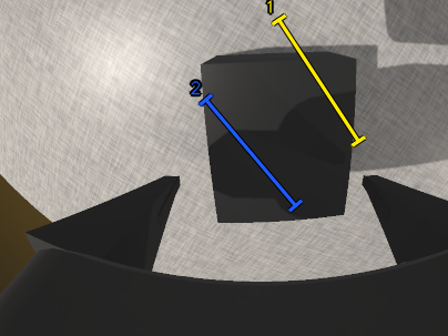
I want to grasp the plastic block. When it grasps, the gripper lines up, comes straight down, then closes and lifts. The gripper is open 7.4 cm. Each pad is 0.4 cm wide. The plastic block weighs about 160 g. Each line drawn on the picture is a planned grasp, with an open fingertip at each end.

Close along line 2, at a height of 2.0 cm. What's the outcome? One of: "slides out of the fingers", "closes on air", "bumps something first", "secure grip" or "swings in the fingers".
bumps something first
